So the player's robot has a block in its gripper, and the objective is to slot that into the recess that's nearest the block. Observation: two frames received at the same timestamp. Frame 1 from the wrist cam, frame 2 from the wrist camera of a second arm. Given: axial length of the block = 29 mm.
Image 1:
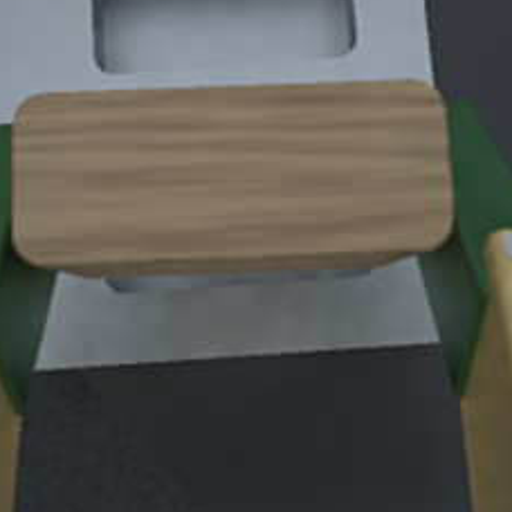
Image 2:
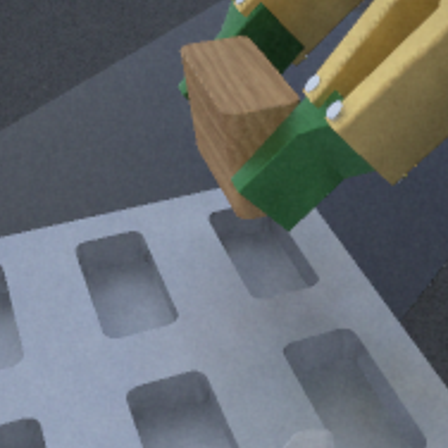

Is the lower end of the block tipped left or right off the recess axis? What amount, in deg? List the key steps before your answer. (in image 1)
Lower end at [232, 207]
20 mm back along its center line: [232, 184]
If it were straight, that would be at [226, 184]
The difference has a component of 5.8 px right
At about 7.84 px/mm, that's 5.8 / 7.84 = 0.7 mm
Its upper end leans asin(0.7 / 20) = 2° that way, so its lower end points left
So: 2 deg left
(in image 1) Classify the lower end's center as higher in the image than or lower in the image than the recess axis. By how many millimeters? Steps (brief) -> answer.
Lower end at [232, 207], recess at [237, 228]
Gap along the axis ≈ 25.1 mm
Pushed straight in, it lands at [237, 226]
Its miss has a component of 2.0 px toward the top of the picture
Scale that way ≈ 5.3 px/mm
Offset = 2.0 / 5.3 = 0.4 mm
So: 0.4 mm higher
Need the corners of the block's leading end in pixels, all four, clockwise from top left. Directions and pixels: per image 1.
[67, 149], [391, 136], [400, 266], [68, 280]
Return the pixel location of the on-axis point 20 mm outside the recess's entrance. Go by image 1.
[233, 214]
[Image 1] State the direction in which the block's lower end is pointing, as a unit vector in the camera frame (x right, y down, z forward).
[-0.01, 0.15, 0.99]
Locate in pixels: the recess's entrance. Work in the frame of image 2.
[260, 247]
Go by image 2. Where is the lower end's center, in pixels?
[250, 173]
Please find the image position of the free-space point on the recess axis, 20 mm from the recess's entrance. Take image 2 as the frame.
[253, 189]
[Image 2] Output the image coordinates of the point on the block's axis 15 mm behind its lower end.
[243, 123]
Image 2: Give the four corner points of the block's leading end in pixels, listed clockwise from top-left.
[195, 144], [259, 131], [312, 206], [239, 222]
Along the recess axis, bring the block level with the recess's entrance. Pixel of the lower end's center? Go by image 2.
[259, 247]
